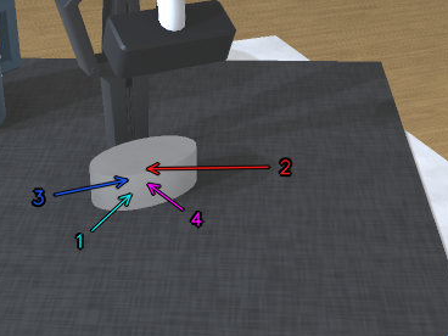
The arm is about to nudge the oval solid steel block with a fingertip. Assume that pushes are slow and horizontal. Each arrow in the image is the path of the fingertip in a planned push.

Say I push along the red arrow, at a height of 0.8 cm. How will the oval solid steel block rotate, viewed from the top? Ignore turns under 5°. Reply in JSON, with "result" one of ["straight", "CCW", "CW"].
{"result": "CCW"}
